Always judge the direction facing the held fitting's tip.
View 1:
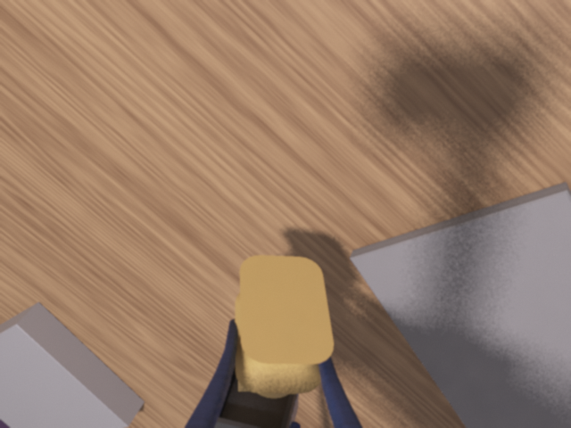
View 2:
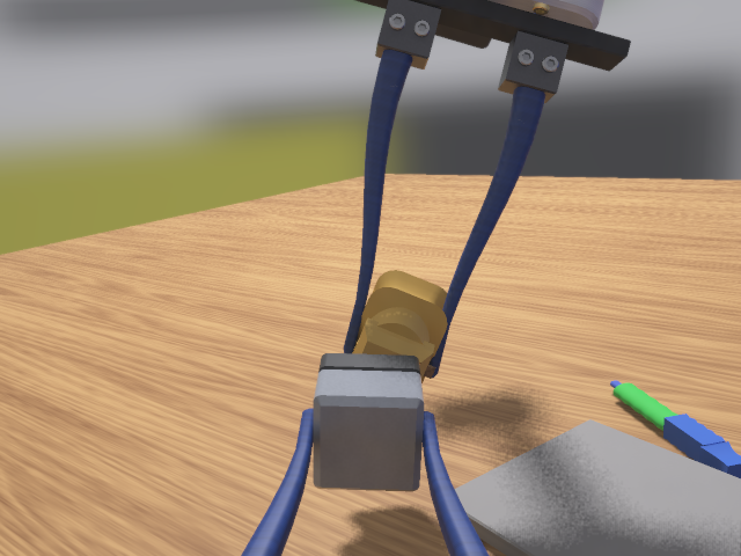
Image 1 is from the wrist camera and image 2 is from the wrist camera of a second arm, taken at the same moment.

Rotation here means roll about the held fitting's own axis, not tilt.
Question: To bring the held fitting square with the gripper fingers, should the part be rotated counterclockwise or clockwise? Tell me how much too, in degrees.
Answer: Counterclockwise, 5°
